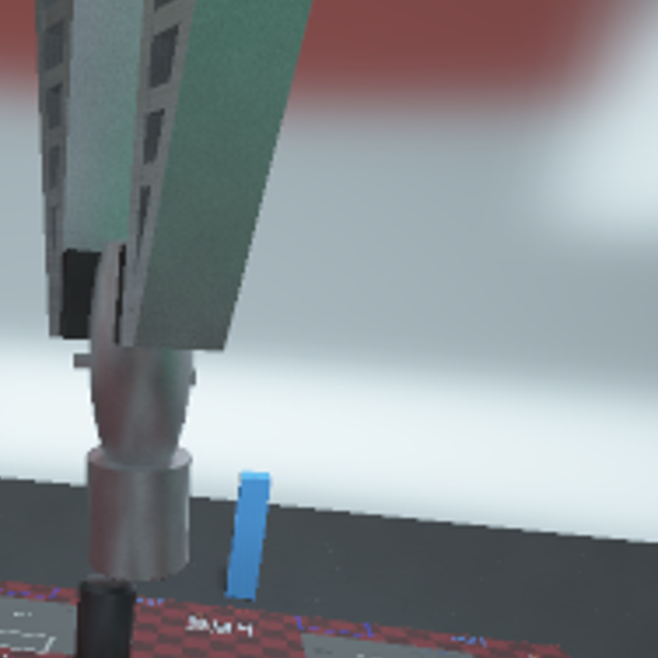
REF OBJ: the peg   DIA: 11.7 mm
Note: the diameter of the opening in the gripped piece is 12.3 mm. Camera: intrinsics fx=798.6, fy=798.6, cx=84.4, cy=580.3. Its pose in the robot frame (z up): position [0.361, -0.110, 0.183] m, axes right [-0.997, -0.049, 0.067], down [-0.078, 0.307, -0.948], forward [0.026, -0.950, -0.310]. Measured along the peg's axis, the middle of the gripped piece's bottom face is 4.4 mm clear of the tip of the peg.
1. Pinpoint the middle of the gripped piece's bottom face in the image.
x=136, y=560

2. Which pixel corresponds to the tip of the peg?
x=108, y=580

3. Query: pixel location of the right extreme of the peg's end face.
x=131, y=581

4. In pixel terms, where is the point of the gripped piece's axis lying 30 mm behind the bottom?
x=139, y=410

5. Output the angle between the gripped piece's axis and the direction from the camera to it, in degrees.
65 degrees

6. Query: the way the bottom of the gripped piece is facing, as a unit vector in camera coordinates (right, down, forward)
[0.01, 0.90, 0.45]

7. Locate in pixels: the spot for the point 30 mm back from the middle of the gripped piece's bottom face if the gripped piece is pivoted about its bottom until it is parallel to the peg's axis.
x=150, y=406

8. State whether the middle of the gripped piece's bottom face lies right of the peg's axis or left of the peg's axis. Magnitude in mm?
Right, 5.3 mm

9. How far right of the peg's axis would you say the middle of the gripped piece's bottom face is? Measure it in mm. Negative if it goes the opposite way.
5.3

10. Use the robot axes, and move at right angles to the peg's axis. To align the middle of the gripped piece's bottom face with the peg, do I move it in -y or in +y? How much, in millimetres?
Unclear from this view: probably between 3.0 mm -y and 7.0 mm +y. I'd look again from closer, or from another side.

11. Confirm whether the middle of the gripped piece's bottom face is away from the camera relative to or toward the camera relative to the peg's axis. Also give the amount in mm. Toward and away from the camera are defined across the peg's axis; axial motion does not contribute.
Unclear from this view: somewhere between 4.0 mm toward and 6.0 mm away. A closer look or another angle would help.

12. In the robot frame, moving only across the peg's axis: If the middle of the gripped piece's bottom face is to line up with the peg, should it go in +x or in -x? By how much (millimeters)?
+x, 5.3 mm

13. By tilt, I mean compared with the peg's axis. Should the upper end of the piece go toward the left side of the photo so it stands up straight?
No

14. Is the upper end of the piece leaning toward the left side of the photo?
Yes

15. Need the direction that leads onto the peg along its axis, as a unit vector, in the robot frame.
[0.00, 0.00, -1.00]

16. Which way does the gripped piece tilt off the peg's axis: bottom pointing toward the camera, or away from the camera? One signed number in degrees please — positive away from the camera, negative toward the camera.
9

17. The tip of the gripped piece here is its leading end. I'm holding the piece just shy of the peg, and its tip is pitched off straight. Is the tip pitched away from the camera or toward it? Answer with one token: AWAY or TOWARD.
AWAY

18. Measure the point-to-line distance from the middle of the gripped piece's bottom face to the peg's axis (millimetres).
5.3 mm
